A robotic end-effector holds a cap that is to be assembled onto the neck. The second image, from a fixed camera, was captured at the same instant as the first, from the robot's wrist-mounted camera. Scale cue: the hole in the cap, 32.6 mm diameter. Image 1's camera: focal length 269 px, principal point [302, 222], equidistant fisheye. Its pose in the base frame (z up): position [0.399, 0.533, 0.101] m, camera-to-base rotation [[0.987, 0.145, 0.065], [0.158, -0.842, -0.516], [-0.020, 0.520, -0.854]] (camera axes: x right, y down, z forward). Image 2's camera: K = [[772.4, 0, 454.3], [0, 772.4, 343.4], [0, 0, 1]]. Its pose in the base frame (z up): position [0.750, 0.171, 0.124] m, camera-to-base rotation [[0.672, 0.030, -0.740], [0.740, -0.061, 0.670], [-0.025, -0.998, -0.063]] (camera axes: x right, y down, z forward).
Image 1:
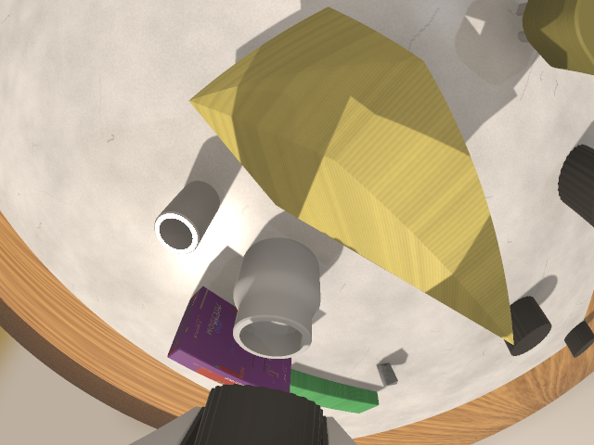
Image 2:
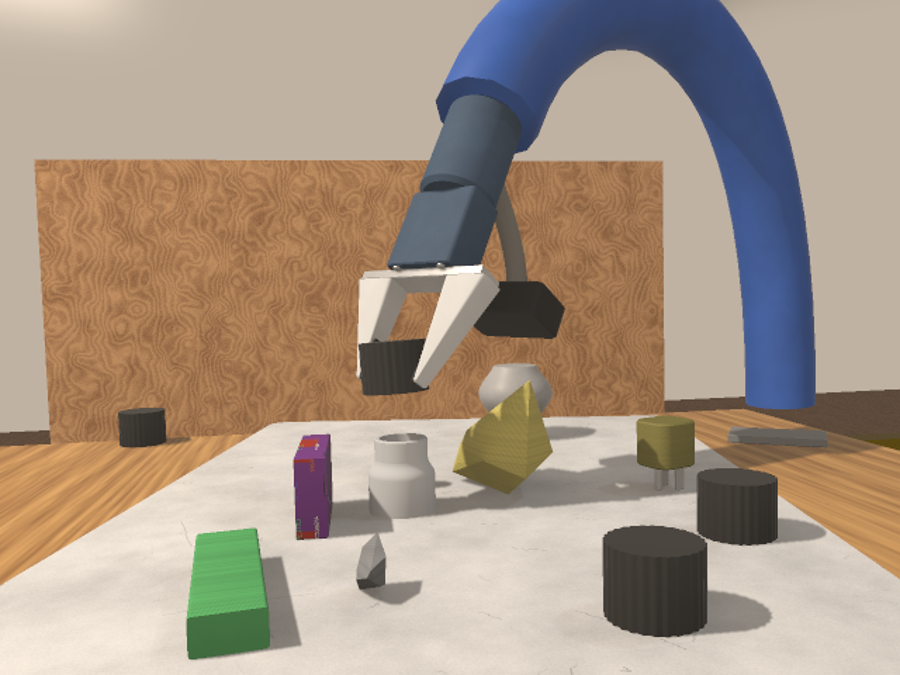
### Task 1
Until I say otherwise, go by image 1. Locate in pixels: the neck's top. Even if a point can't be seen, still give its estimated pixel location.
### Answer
[271, 340]
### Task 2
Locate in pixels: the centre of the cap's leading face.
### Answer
[265, 407]
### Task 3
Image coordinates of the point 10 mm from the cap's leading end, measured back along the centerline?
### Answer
[260, 433]
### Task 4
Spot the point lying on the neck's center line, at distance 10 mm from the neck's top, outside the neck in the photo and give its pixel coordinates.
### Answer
[269, 362]
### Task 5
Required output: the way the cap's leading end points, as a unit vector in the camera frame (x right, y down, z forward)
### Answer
[0.09, -0.52, 0.85]
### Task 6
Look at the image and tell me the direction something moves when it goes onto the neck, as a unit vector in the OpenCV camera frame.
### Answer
[0.02, -0.52, 0.85]
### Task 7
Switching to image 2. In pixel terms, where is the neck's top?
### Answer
[400, 437]
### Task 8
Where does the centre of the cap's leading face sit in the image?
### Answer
[396, 391]
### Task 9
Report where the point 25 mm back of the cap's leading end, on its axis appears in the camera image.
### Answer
[392, 348]
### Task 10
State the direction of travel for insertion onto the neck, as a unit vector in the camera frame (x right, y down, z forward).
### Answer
[0.02, 1.00, 0.06]
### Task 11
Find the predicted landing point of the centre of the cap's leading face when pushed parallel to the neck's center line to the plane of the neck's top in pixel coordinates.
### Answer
[397, 438]
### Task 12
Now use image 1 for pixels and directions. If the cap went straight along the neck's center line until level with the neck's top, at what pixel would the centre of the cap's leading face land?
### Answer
[272, 344]
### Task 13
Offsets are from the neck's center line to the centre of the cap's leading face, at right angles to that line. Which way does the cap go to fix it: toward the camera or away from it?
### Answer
Toward the camera, 2.7 mm.
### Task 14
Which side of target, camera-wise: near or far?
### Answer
Far.
